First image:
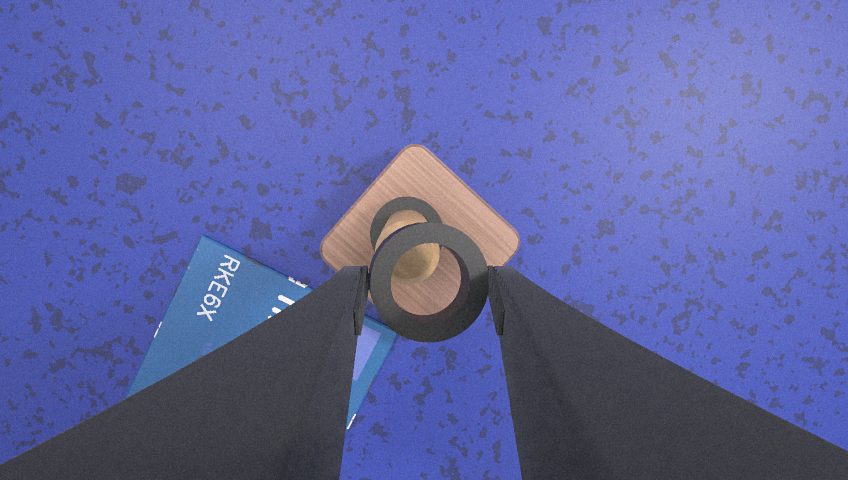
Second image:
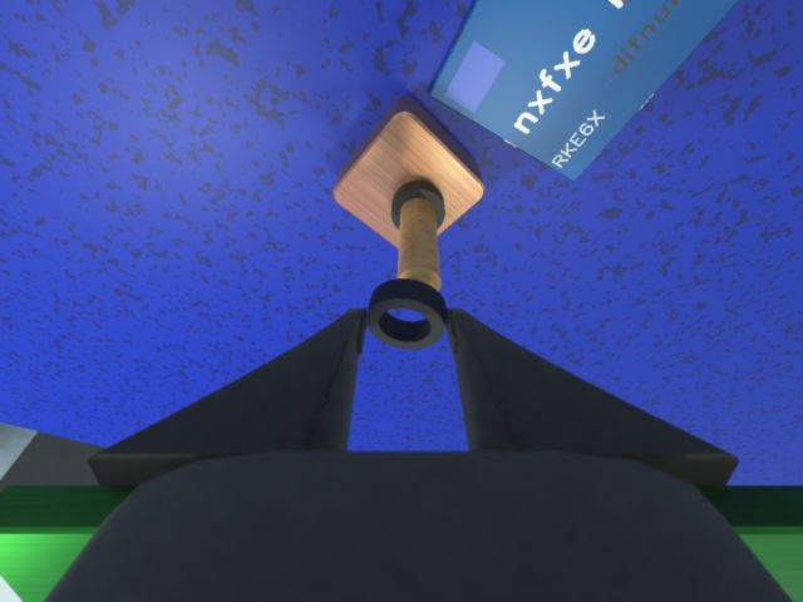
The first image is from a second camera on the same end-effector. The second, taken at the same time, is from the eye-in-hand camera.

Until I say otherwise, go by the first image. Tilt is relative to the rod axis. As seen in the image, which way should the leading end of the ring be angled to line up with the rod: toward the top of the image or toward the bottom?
top
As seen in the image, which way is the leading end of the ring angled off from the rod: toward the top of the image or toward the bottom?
bottom
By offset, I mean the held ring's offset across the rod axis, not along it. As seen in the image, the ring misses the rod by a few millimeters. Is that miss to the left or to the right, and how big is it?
To the right, 4 mm
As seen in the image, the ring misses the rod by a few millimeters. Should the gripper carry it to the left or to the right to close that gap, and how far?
To the left, 4 mm
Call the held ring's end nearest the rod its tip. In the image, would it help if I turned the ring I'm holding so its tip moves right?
Yes
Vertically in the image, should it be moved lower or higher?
Higher
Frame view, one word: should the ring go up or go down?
up
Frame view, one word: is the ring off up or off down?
down
